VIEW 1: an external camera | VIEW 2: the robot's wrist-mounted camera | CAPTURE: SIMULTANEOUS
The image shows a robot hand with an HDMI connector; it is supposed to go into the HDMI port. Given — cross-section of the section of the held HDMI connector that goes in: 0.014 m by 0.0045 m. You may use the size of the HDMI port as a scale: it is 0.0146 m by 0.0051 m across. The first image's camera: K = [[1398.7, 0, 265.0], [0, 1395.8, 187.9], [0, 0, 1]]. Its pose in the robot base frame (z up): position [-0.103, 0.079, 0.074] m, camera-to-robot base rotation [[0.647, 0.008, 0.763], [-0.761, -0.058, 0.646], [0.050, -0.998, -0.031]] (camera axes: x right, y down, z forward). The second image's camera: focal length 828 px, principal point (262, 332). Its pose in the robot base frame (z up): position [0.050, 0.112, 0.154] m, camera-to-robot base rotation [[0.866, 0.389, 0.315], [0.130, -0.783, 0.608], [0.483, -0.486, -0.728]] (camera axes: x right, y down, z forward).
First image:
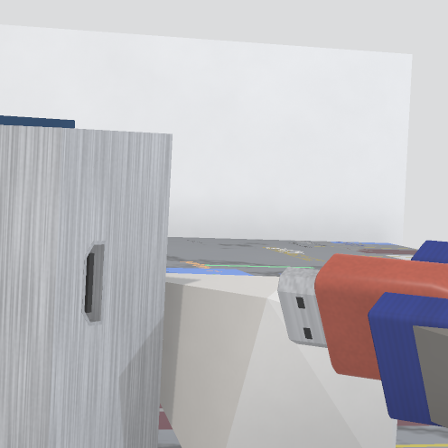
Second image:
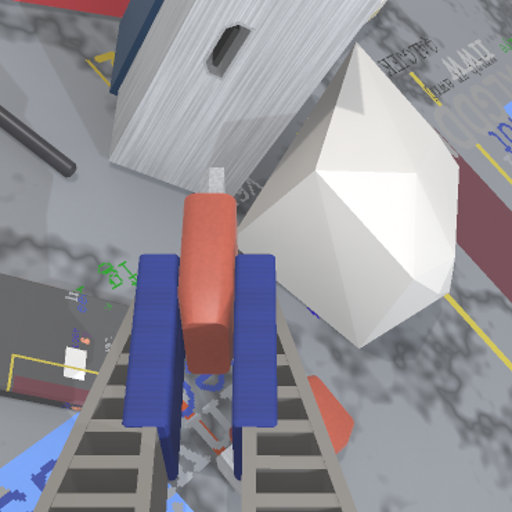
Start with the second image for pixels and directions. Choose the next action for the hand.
Turn the HDMI connector 28.5 degrees clockwise, as seen from its rear end. Shift the HDMI connector 1.3 mm right and 0.5 mm to the far side. Then slide it straight in.
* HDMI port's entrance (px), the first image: (93, 283)
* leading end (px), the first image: (288, 308)
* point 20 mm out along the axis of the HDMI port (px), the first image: (181, 293)
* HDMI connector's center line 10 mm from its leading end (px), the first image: (340, 314)
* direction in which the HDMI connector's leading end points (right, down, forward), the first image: [-0.85, -0.06, 0.52]
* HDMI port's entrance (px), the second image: (225, 50)
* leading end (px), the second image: (213, 192)
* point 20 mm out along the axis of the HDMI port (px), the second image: (223, 112)
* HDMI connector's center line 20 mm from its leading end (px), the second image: (210, 275)
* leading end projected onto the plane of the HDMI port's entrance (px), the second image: (219, 47)
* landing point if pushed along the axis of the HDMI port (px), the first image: (89, 284)
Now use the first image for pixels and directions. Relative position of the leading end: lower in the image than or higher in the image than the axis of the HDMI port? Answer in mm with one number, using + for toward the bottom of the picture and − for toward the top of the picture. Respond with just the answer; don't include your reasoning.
+0.3
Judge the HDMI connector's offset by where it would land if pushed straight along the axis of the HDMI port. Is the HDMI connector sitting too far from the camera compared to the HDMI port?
No
